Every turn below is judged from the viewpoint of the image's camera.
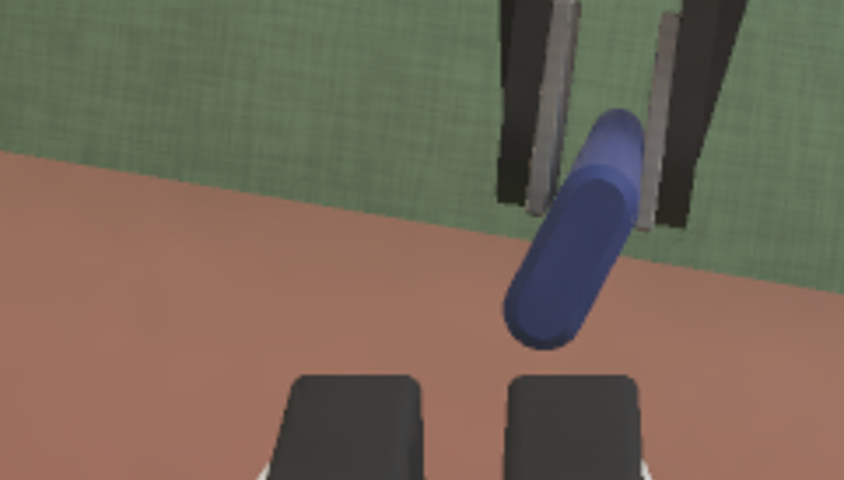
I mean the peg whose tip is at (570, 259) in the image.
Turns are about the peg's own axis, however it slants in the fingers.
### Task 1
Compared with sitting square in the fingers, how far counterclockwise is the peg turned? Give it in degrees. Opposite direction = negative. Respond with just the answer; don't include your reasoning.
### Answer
-20

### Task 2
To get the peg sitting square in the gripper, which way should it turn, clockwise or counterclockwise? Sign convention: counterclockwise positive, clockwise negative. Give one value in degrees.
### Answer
20
